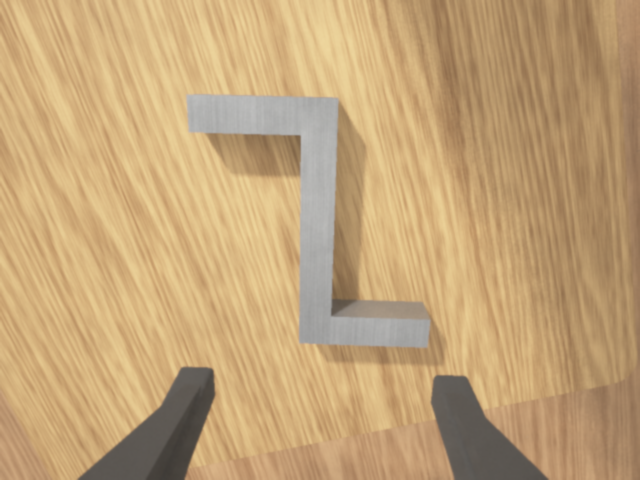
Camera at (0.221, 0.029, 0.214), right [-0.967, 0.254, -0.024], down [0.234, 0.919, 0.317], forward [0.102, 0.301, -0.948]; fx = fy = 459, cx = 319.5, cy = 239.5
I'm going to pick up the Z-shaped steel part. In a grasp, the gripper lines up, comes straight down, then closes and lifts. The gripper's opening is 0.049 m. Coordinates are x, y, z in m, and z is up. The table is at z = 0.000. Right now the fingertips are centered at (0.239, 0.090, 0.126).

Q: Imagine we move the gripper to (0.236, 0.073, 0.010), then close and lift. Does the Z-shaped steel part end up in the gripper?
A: Yes.

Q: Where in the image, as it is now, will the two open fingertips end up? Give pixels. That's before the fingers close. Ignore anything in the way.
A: (270, 193) and (378, 196)
